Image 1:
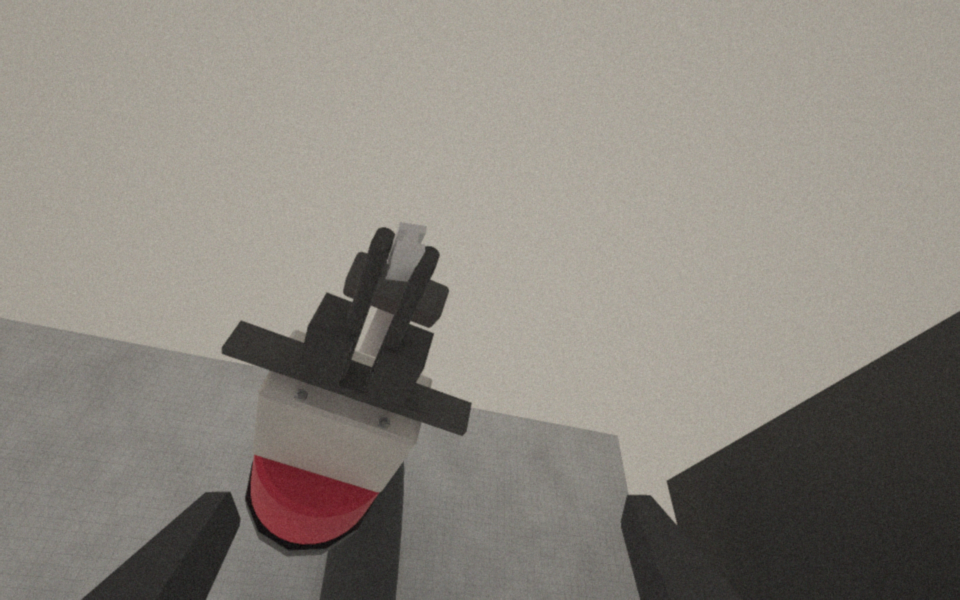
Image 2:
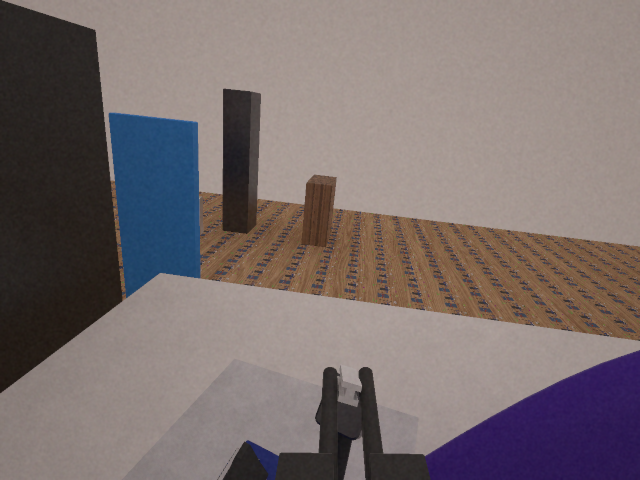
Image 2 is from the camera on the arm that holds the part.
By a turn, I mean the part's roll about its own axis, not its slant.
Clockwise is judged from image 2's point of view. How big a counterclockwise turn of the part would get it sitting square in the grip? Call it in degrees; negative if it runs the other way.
16
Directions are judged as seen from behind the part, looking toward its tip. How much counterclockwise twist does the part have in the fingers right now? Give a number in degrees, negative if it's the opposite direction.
-16
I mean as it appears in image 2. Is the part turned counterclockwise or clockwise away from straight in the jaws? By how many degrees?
clockwise, 16 degrees
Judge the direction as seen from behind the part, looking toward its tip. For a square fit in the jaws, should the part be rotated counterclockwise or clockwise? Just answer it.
counterclockwise
